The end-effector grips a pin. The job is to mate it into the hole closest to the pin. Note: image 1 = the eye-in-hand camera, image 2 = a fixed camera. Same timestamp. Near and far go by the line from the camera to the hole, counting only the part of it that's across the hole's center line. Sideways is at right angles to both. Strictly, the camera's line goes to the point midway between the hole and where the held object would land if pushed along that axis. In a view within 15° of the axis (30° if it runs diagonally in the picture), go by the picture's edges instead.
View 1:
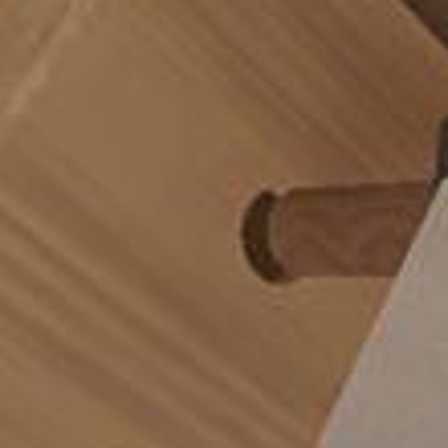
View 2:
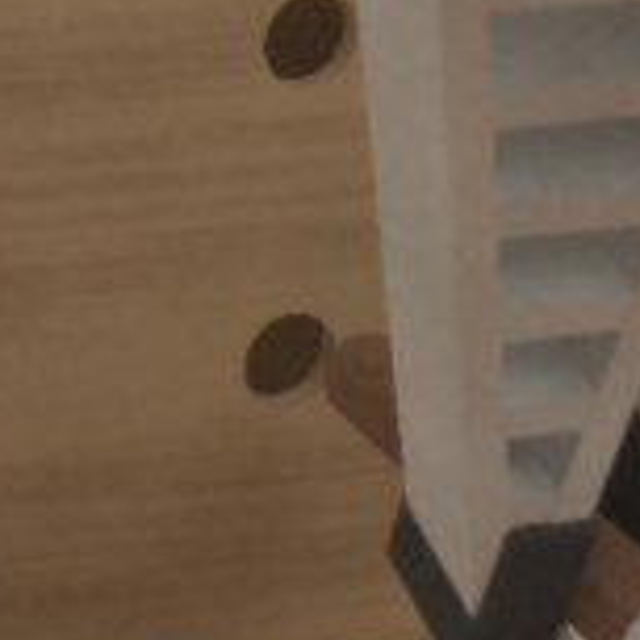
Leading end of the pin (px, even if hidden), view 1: (296, 232)
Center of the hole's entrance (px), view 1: (279, 236)
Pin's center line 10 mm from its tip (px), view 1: (375, 230)
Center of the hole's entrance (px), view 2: (290, 361)
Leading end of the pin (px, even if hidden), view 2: (360, 370)
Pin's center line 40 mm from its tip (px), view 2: (617, 598)
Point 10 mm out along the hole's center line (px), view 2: (342, 409)
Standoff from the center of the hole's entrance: 6.7 mm
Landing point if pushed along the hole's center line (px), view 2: (325, 339)
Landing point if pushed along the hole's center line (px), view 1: (248, 232)

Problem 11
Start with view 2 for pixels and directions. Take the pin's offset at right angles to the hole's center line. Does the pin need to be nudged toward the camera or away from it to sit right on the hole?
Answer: Toward it

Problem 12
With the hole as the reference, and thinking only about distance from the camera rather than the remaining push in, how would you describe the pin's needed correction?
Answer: Closer to the camera

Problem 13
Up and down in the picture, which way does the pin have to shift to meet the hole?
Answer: Down
